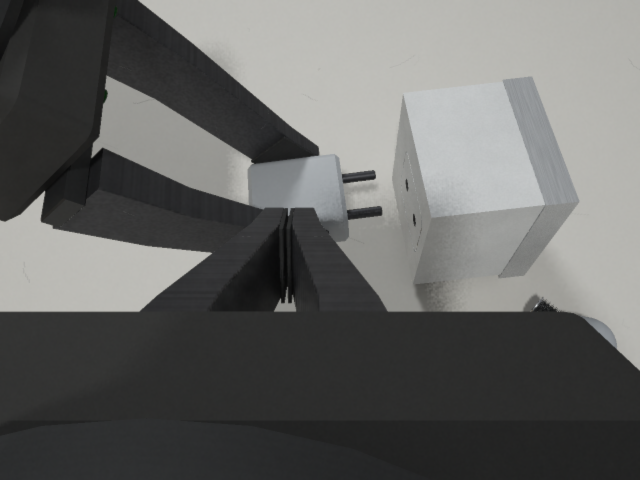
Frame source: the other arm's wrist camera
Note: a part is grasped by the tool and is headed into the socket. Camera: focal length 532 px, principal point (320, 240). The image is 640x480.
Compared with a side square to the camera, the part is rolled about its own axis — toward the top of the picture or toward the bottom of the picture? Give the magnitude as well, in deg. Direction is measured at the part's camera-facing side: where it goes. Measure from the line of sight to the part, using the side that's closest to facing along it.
up, 32°

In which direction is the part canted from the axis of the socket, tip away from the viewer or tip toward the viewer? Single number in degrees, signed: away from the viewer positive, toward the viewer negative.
-1

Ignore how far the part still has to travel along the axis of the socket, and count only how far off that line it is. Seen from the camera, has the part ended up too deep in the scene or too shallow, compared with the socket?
Too shallow

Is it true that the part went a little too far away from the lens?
No

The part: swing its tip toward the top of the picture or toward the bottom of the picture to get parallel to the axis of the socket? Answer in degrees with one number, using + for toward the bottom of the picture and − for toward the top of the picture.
+1
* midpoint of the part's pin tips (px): (378, 192)
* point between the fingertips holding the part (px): (306, 203)
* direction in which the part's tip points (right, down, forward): [0.99, -0.12, -0.02]
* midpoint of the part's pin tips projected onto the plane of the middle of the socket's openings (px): (413, 188)
